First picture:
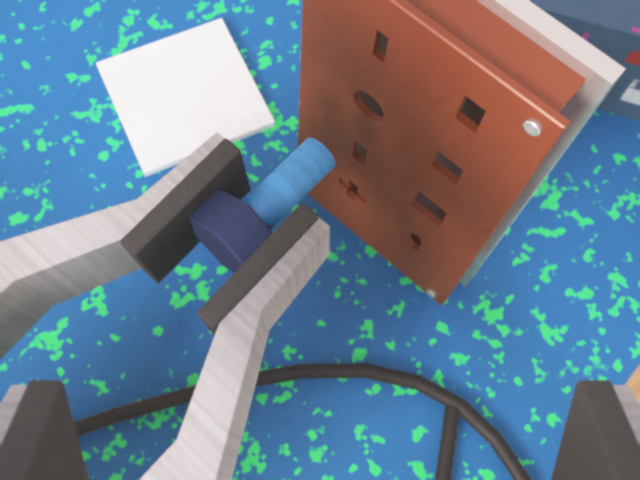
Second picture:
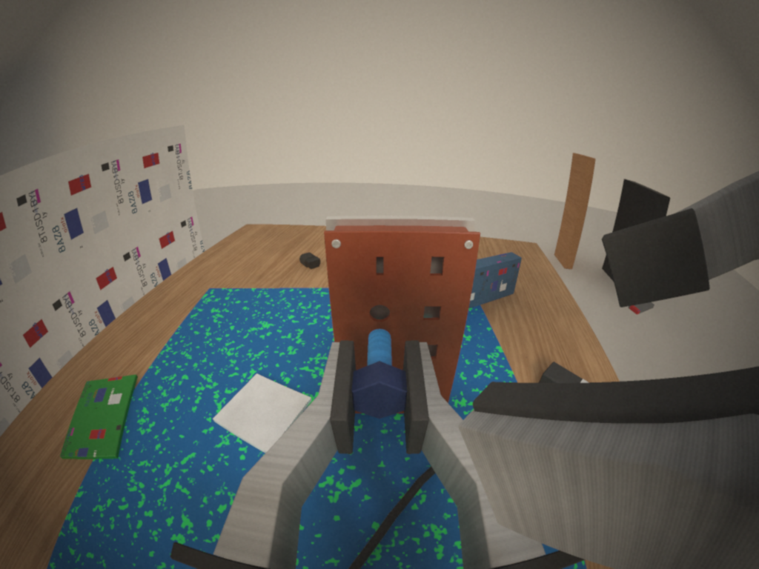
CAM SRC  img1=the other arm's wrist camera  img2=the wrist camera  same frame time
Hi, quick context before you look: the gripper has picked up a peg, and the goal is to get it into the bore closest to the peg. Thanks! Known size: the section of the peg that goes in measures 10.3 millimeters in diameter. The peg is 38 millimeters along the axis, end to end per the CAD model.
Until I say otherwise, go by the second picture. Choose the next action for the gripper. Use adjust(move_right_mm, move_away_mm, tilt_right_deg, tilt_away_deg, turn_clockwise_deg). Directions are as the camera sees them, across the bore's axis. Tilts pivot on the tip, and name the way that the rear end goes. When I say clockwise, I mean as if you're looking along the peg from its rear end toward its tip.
adjust(0.1, 0.0, 0, 0, 0)
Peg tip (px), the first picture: (320, 152)
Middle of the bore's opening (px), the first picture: (368, 106)
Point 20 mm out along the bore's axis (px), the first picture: (319, 154)
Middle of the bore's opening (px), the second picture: (379, 313)
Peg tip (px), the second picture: (379, 337)
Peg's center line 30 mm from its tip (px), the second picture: (379, 386)
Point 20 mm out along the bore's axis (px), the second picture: (379, 338)
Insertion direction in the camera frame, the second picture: [0.00, -0.49, 0.87]
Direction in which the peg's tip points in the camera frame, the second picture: [0.00, -0.50, 0.87]
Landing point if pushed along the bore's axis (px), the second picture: (379, 313)
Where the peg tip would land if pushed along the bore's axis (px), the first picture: (368, 106)
